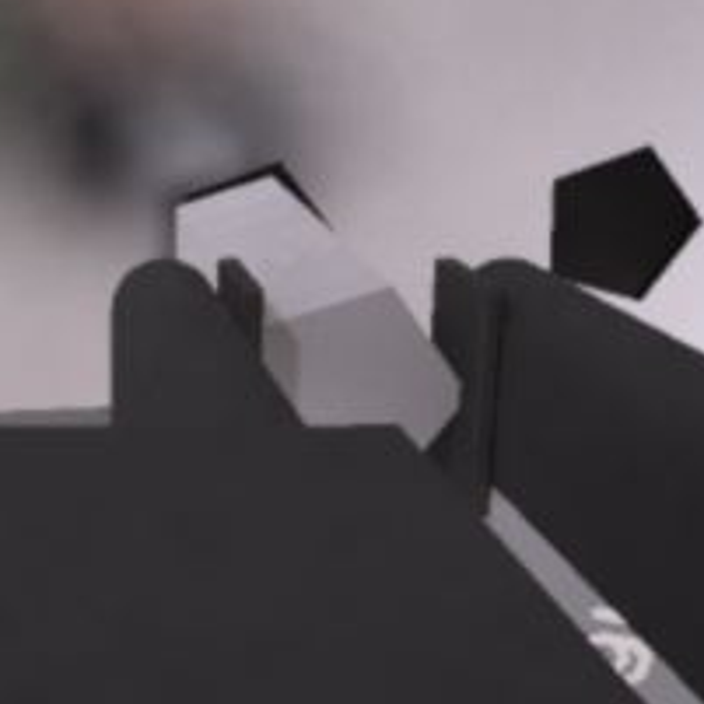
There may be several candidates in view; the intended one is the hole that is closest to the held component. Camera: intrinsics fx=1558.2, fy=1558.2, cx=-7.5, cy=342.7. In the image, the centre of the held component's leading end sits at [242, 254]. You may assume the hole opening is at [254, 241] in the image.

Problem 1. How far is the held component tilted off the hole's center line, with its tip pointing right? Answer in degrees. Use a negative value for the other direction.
0
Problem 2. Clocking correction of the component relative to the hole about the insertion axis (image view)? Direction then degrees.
CCW 2 deg
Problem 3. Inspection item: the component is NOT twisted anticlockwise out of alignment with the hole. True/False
True
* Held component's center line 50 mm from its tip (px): [323, 361]
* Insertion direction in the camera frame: [0.01, -0.25, 0.97]
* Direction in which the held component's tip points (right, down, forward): [0.01, -0.25, 0.97]
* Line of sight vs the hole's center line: 14 deg
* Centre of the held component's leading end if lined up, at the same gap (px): [264, 253]
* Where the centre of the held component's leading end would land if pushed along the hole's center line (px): [233, 242]
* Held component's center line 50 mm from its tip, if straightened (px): [320, 356]
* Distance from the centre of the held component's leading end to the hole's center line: 0.0027 m
